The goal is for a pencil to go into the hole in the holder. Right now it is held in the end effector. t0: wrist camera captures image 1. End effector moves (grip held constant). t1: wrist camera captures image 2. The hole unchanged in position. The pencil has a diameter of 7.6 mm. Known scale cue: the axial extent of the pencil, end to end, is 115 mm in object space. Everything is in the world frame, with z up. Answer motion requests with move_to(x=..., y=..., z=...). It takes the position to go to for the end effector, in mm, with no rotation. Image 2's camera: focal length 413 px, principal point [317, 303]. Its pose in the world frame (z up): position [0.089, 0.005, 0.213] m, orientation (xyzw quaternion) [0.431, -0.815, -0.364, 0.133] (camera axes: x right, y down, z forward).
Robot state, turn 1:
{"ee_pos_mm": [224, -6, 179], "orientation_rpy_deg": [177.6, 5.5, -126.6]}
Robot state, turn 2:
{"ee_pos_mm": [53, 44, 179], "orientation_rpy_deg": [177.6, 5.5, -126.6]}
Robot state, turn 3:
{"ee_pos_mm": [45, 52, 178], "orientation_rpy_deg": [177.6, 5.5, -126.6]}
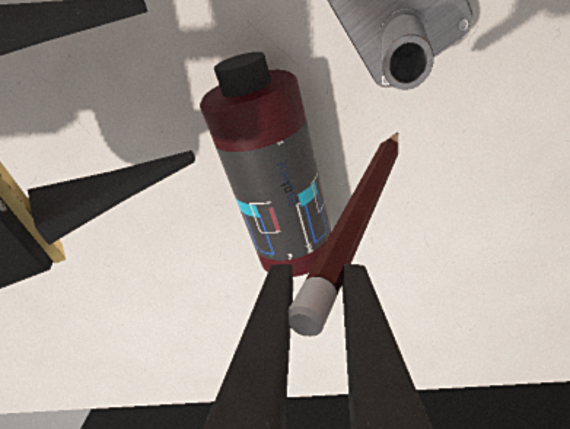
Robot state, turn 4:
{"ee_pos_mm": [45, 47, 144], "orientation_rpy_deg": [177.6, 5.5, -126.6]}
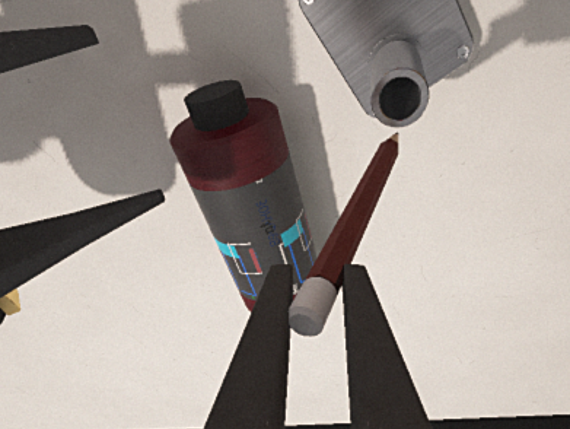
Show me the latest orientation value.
[177.6, 5.5, -126.6]
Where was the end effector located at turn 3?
[45, 52, 178]
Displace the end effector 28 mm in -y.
move_to(x=45, y=19, z=144)
